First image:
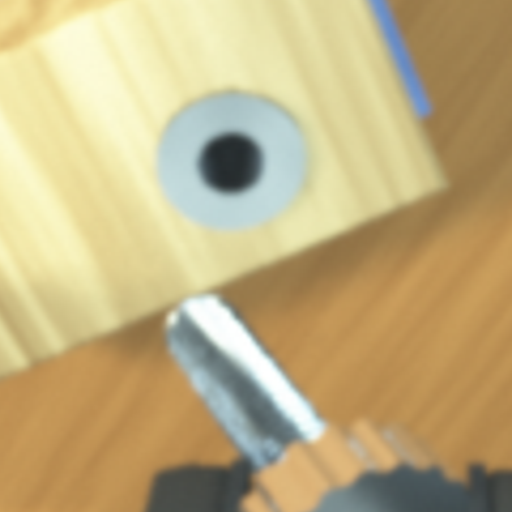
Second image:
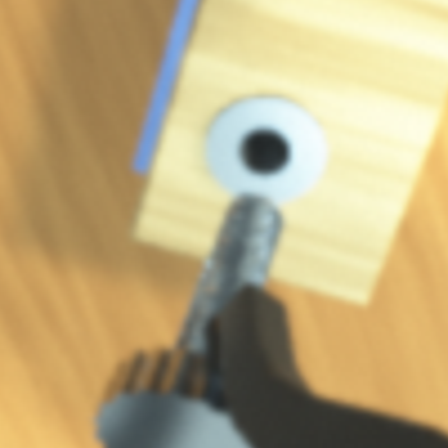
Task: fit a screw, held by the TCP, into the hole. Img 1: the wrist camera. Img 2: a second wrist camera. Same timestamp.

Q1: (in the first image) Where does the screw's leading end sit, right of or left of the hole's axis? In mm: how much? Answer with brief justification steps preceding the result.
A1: Leading end at (200, 327), hole at (231, 163)
Gap along the axis ≈ 30.6 mm
Pushed straight in, it lands at (187, 191)
Its miss has a component of 47.5 px left
Scale that way ≈ 8.29 px/mm
Offset = 47.5 / 8.29 = 5.7 mm
=> left, 5.7 mm
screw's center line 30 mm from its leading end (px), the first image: (324, 495)
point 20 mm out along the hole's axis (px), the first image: (244, 244)
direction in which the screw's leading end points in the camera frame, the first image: [-0.47, -0.37, 0.80]
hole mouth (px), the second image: (265, 152)
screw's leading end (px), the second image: (256, 213)
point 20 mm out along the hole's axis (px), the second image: (256, 216)
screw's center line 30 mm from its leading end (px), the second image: (195, 383)
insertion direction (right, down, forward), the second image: [0.11, -0.42, 0.90]
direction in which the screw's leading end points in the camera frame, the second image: [0.27, -0.61, 0.74]
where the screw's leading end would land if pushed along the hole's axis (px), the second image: (270, 114)
